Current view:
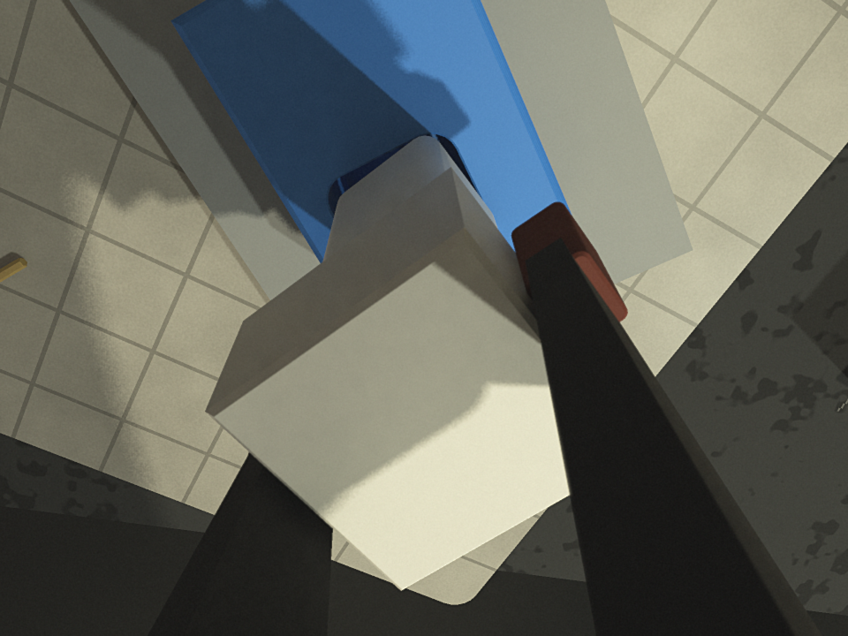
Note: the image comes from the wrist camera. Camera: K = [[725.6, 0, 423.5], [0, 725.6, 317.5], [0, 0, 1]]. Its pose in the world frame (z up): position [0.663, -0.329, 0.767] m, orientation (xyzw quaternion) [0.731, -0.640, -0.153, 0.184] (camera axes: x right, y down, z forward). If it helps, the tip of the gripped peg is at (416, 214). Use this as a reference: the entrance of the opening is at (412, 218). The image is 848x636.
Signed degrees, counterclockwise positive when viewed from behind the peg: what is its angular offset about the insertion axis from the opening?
+10
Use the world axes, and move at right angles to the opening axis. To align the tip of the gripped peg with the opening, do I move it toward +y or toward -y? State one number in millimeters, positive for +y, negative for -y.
0.7
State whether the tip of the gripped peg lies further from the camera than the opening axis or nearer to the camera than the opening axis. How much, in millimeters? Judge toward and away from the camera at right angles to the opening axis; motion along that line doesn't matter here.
1.7 mm nearer
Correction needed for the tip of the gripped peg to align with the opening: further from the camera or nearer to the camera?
Further
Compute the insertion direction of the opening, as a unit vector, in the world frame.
[0.00, 0.00, -1.00]
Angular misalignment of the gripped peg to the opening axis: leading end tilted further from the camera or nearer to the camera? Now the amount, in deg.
0°
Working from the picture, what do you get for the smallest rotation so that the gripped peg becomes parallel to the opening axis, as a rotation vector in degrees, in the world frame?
[-1, -1, 0]
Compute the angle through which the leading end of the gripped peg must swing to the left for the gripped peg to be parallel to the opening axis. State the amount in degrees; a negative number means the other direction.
-1
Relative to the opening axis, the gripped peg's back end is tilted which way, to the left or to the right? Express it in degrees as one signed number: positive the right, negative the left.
1
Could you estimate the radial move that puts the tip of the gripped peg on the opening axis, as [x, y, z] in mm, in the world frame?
[-1.8, 0.7, 0.0]
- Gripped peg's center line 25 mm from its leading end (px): (418, 252)
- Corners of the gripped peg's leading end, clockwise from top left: (329, 203), (428, 127), (501, 225), (405, 292)
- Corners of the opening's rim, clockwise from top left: (318, 188), (444, 124), (503, 246), (384, 301)
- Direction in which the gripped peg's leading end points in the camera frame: [-0.03, -0.46, 0.89]
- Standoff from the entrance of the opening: 2.2 mm
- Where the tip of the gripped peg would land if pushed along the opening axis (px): (416, 211)
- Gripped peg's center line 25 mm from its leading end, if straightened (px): (416, 253)
